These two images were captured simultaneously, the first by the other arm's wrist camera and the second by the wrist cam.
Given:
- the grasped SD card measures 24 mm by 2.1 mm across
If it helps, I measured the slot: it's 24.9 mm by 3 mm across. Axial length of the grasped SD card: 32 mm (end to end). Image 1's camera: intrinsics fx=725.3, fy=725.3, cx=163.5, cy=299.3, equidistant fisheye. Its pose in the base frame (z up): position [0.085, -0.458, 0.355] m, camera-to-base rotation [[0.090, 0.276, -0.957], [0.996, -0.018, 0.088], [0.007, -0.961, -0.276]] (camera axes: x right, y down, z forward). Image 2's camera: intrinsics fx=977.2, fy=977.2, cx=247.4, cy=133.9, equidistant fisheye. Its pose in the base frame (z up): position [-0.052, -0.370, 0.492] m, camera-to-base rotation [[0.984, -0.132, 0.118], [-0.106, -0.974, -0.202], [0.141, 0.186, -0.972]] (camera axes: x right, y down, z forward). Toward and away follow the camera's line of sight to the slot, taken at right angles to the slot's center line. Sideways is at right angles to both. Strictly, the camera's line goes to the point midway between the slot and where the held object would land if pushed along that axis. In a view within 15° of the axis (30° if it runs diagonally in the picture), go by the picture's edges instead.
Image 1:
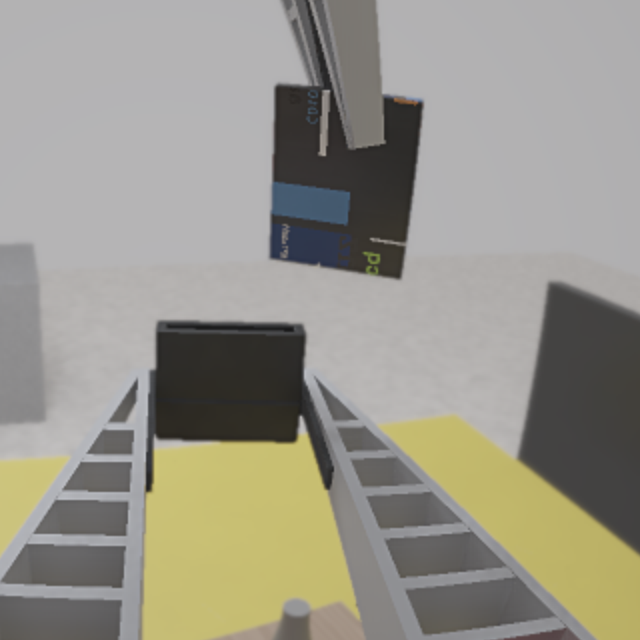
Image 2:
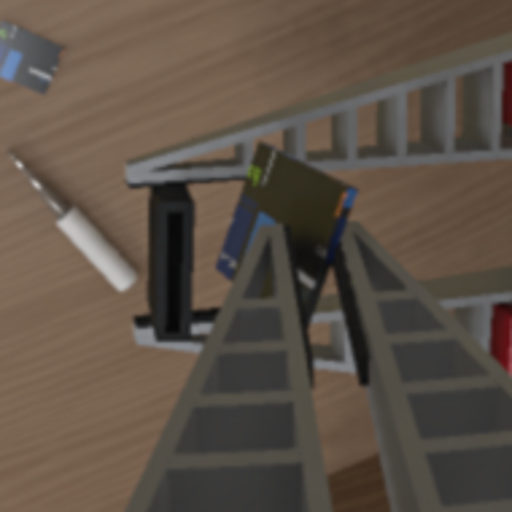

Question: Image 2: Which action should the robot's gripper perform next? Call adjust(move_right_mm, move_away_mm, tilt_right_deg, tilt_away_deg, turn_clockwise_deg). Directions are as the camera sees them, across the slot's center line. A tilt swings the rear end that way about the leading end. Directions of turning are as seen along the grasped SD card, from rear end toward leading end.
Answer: adjust(-16.3, 12.2, -13, -7, -18)

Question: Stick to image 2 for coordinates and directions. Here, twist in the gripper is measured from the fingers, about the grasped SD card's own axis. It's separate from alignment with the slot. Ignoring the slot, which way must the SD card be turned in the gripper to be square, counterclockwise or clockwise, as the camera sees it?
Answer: It must be turned counterclockwise in the gripper.
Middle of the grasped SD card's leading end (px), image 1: (335, 267)
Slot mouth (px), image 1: (230, 327)
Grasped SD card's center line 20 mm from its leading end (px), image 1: (344, 161)
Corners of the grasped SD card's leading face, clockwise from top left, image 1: (271, 254), (402, 275), (401, 281), (268, 259)
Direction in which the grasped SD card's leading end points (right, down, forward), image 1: [0.03, 0.85, 0.52]
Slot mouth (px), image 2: (174, 273)
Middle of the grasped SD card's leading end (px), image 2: (241, 206)
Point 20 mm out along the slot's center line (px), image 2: (185, 310)
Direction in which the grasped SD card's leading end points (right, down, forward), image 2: [-0.40, -0.20, 0.89]
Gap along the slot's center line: 15.1 mm
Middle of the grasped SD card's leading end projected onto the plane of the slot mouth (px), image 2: (228, 185)
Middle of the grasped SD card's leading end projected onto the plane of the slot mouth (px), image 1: (328, 347)
